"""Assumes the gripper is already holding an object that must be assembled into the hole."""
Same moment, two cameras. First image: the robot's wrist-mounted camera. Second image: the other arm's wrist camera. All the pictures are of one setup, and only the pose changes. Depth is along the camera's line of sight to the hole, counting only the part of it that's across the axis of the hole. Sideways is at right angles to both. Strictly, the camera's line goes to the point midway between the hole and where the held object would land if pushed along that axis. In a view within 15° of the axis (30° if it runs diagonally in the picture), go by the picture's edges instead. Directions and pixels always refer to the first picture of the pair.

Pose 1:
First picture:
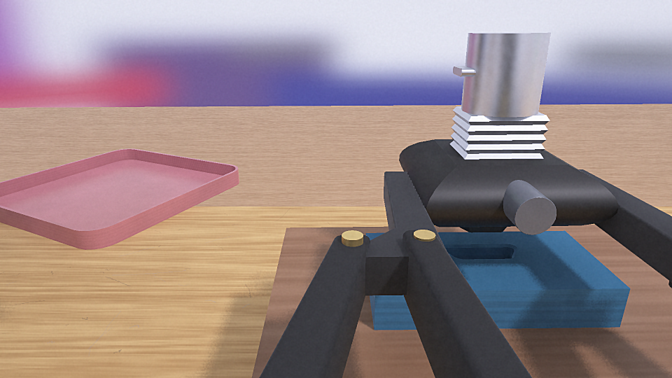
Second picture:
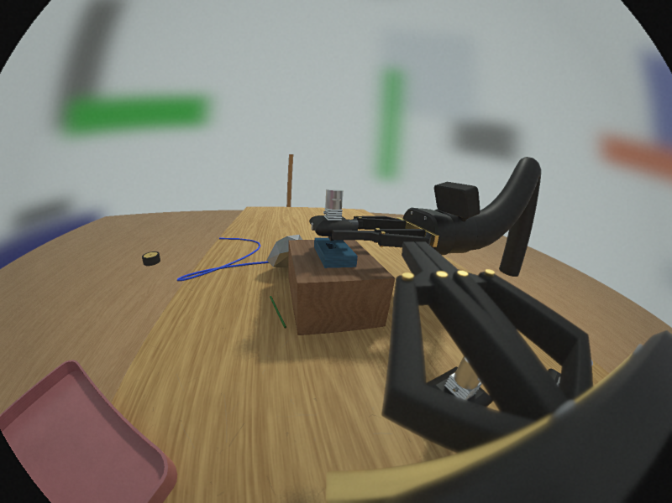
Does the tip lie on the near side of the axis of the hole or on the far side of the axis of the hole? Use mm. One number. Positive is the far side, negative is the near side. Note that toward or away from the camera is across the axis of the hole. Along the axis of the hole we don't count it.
0.0
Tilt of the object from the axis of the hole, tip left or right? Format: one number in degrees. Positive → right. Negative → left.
0
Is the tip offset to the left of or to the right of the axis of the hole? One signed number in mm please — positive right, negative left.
0.0
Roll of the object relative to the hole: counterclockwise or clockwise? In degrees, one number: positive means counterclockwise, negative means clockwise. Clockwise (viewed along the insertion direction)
0
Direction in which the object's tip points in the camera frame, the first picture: [0.01, 0.94, 0.35]

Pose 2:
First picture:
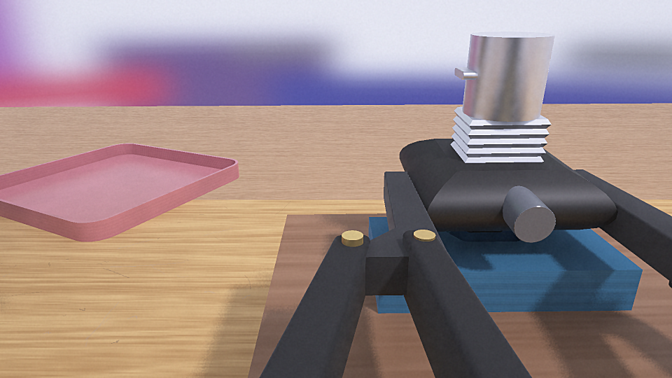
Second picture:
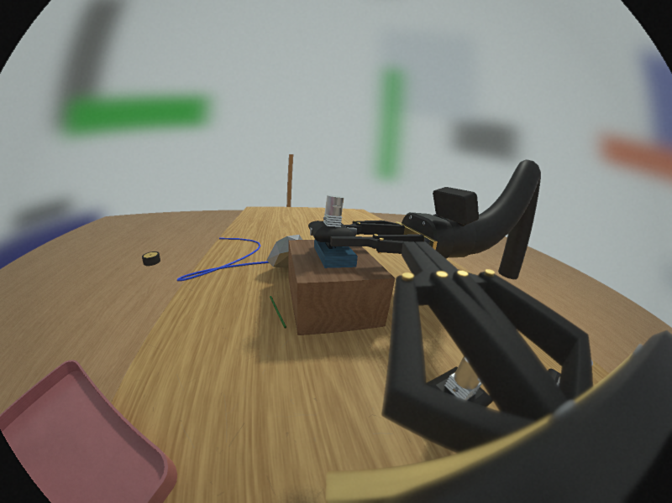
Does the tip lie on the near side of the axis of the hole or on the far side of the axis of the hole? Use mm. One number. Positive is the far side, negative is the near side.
1.8
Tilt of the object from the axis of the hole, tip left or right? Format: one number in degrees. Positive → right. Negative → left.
-1
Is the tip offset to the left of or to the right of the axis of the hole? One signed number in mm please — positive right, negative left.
-1.6
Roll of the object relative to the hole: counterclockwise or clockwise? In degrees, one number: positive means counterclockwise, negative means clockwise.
0
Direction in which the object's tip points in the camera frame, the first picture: [0.01, 0.91, 0.41]

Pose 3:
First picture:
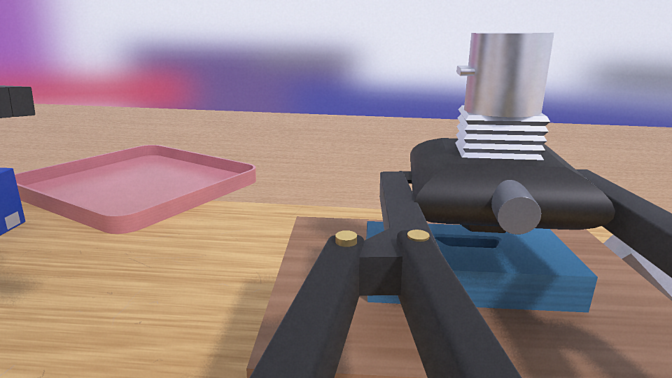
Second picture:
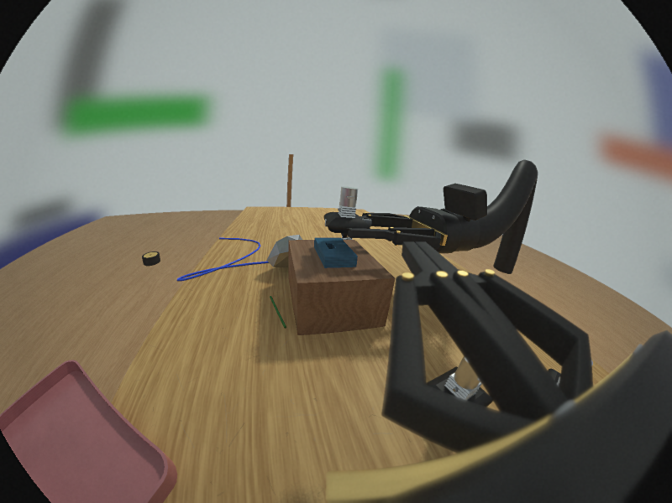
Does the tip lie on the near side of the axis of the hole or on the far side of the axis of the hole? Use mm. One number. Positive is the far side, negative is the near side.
-15.1
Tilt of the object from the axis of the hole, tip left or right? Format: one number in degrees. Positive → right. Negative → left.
1
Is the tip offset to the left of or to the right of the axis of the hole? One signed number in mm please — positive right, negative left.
5.1
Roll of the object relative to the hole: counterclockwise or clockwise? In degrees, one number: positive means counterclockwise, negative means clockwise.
-5
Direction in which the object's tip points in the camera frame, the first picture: [0.01, 0.94, 0.35]

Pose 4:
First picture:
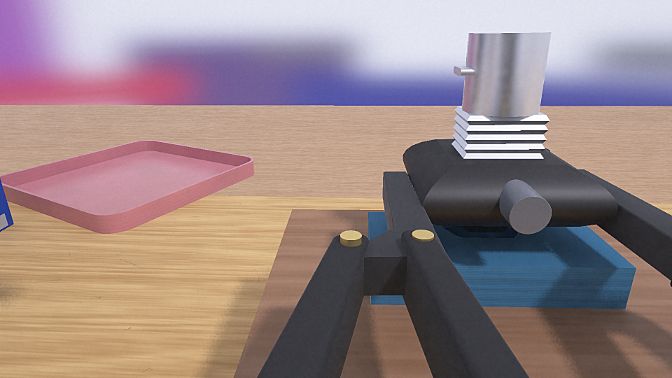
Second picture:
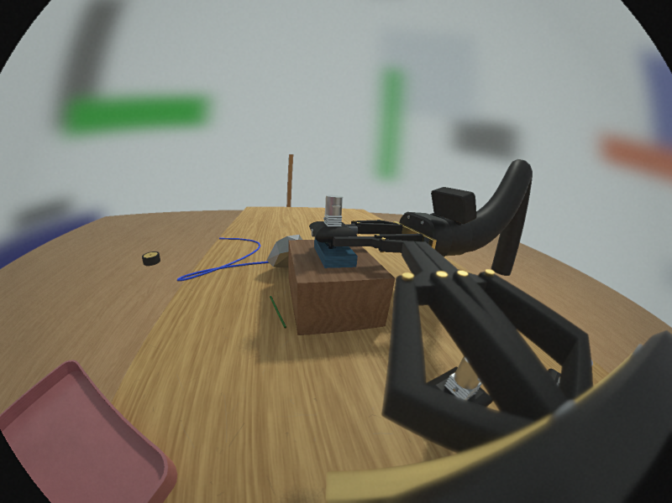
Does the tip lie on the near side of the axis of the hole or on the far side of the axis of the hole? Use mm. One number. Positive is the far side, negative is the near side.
-0.3
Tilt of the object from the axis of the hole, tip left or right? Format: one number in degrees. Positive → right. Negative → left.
0
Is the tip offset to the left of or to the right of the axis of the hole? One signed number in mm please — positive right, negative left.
0.3
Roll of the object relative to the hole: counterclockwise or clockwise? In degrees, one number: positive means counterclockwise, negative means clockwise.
0
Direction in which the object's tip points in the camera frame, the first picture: [0.01, 0.94, 0.35]

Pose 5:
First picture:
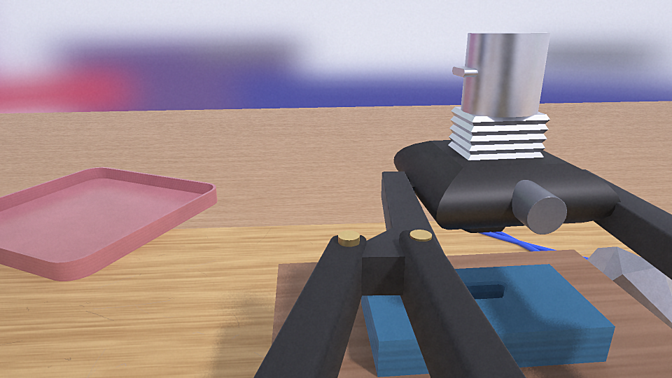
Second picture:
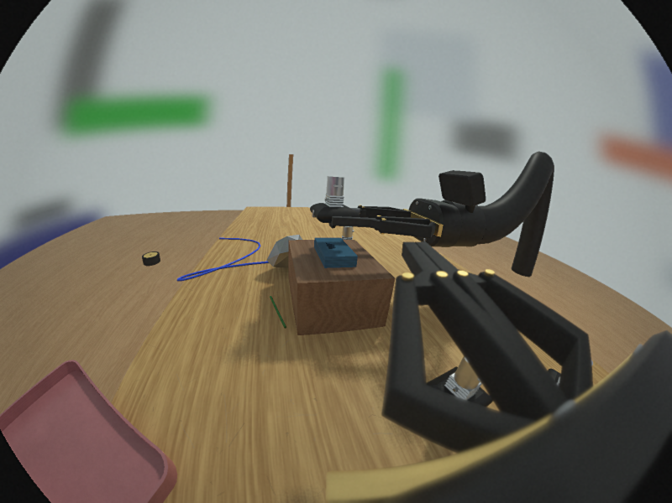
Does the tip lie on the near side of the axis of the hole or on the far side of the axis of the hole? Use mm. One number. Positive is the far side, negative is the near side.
-0.2
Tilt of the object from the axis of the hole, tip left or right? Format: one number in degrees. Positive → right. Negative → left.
0
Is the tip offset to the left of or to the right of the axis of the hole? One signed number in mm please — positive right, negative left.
0.5
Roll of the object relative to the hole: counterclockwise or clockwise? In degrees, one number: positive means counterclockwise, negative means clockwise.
1
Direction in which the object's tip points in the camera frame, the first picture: [0.01, 0.94, 0.35]

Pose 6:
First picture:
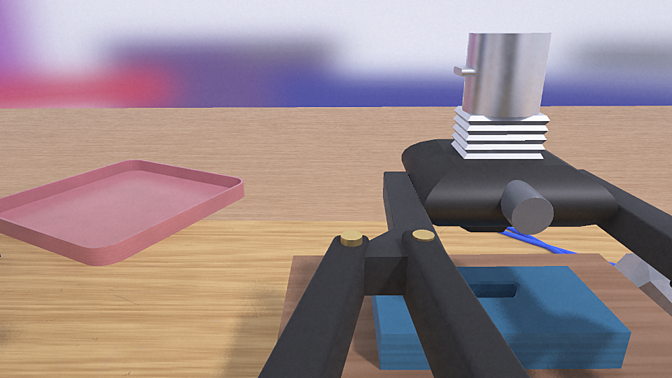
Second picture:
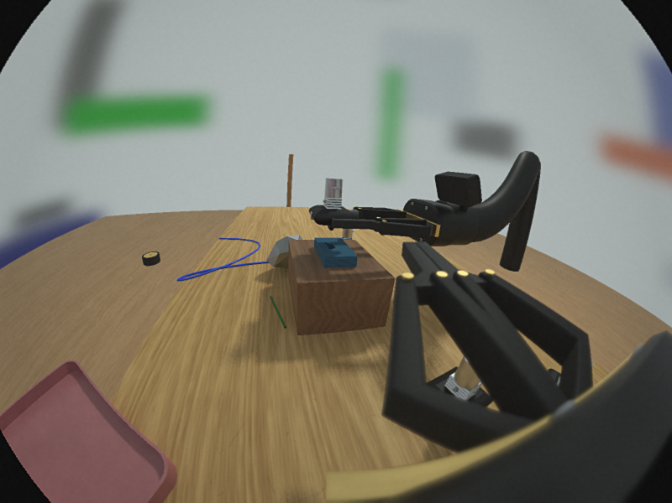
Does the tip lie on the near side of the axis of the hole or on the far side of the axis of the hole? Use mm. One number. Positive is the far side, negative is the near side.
1.1
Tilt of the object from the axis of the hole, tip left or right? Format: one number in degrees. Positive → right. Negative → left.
0
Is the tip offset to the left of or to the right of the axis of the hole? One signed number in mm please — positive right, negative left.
-2.5
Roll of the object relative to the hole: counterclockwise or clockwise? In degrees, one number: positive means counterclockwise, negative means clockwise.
-1
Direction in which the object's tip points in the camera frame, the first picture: [0.01, 0.94, 0.35]
